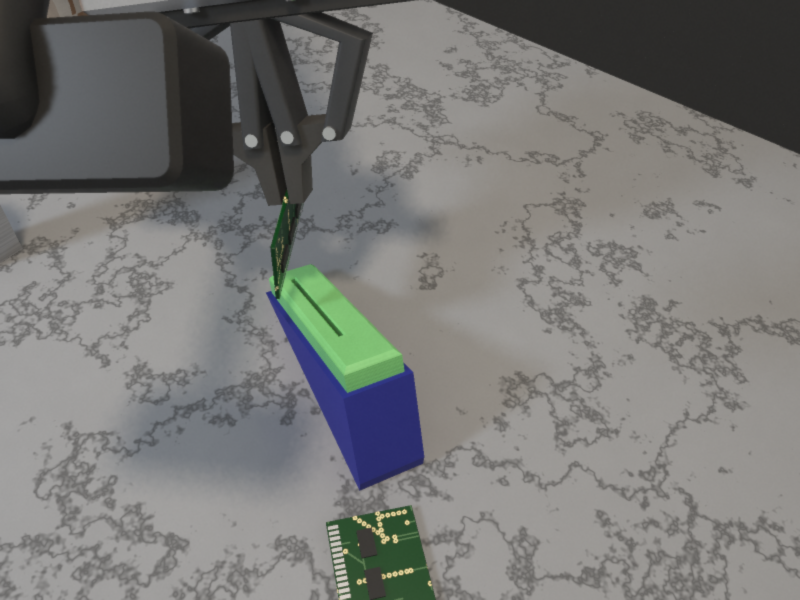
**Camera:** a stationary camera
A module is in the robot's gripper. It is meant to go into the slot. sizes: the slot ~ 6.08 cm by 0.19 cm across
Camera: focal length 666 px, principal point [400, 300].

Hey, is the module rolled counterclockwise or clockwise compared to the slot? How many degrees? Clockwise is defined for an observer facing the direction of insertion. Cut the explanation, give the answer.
Clockwise, 32 degrees

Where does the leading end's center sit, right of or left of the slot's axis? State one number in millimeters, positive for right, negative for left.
-3.5

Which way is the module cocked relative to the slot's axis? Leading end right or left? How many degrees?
Left, 5 degrees

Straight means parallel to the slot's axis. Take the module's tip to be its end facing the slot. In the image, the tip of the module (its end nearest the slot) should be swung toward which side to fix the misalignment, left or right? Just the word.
right

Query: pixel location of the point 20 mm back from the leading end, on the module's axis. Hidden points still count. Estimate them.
[290, 207]

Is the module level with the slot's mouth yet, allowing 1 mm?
No

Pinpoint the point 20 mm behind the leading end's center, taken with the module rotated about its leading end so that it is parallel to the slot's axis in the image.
[283, 194]

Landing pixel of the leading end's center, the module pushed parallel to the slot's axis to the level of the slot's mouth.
[302, 288]

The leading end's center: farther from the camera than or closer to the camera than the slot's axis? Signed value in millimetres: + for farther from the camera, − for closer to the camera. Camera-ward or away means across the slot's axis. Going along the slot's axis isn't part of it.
16.7

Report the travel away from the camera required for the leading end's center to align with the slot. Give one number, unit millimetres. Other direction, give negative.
-16.7

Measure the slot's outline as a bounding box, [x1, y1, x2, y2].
[290, 278, 343, 334]

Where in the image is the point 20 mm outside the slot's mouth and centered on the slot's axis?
[305, 259]

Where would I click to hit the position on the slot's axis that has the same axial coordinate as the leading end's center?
[304, 253]

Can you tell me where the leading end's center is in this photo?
[292, 240]

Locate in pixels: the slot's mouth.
[314, 303]

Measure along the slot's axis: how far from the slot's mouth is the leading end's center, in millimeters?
22.6 mm

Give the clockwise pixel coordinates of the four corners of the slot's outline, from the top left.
[290, 279], [294, 278], [343, 333], [338, 334]

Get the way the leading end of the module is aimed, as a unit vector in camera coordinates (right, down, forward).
[-0.09, 0.57, 0.82]

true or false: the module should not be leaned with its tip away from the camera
true

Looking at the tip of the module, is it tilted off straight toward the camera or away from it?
Away
